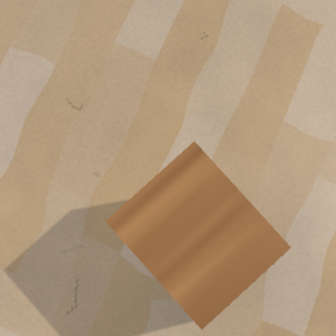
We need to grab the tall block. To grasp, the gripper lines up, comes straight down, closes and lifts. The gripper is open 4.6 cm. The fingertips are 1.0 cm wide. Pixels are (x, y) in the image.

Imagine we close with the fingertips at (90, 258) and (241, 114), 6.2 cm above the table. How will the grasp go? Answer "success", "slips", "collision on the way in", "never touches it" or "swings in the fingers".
success
